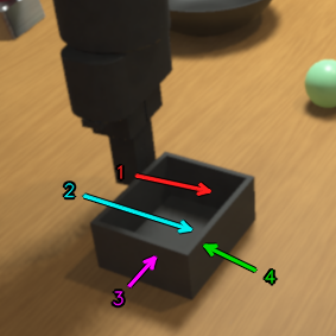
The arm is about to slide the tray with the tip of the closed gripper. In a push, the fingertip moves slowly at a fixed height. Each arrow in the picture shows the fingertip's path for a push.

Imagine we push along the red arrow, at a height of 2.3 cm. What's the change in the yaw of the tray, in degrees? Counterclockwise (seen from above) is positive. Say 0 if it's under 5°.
-37
